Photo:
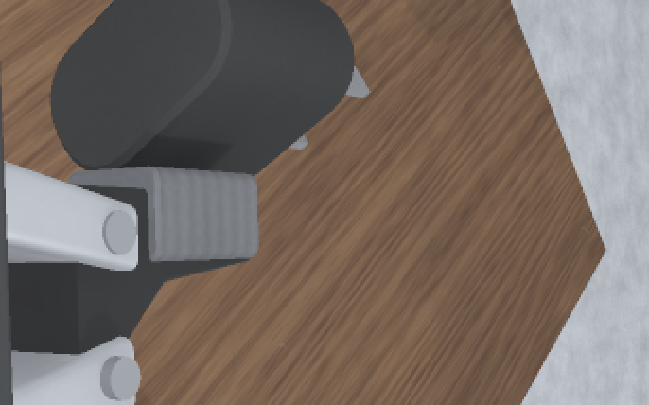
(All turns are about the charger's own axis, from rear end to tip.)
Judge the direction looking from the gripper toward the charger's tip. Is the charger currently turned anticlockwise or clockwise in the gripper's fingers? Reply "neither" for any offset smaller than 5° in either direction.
Anticlockwise

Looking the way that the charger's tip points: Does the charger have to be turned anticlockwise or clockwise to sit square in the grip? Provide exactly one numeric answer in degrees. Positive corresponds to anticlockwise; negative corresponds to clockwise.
-32

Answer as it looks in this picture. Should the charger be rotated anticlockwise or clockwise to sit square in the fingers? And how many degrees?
Clockwise, 32°

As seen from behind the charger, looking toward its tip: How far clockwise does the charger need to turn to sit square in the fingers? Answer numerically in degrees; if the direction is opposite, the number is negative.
32
